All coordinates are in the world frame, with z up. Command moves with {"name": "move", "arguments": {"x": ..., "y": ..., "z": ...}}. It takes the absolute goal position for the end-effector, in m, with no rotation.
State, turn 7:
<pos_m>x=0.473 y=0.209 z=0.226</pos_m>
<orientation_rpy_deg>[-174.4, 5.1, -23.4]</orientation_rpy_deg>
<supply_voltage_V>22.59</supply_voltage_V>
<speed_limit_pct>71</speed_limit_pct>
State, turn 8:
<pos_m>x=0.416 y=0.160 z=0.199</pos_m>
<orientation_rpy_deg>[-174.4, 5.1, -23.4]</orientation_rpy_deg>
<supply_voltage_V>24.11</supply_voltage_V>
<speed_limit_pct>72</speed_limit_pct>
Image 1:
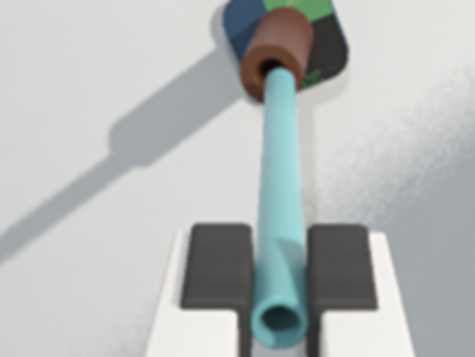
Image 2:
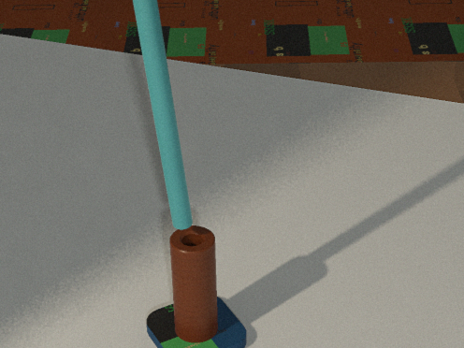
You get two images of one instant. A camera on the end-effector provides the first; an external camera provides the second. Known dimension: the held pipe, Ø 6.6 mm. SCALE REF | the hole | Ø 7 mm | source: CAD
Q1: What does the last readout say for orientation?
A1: [-174.4, 5.1, -23.4]
